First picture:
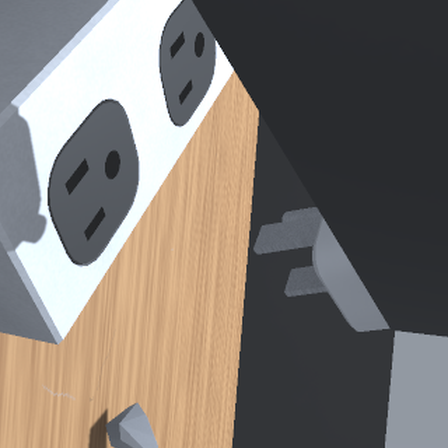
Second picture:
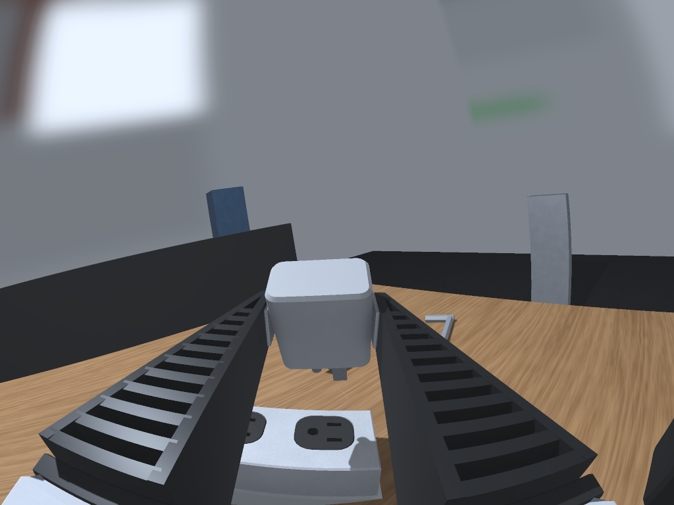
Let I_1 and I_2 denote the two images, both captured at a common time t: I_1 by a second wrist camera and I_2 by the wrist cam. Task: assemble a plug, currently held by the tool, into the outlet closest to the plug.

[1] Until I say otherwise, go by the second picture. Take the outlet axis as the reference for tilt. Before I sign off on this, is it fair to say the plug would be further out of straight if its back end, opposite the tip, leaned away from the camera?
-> No

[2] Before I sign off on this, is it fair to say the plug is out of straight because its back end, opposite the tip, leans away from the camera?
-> No

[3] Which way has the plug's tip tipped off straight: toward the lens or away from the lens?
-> Away from the lens, by 26°.

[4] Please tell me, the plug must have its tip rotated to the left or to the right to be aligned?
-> To the left.

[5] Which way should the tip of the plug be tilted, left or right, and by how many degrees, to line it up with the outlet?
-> Left, 4 degrees

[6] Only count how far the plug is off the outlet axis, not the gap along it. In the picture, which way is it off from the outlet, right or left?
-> right

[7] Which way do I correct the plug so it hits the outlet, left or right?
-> left

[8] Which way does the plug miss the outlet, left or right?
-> right

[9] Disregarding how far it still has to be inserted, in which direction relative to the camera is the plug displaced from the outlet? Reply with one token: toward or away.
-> away

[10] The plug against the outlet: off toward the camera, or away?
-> away
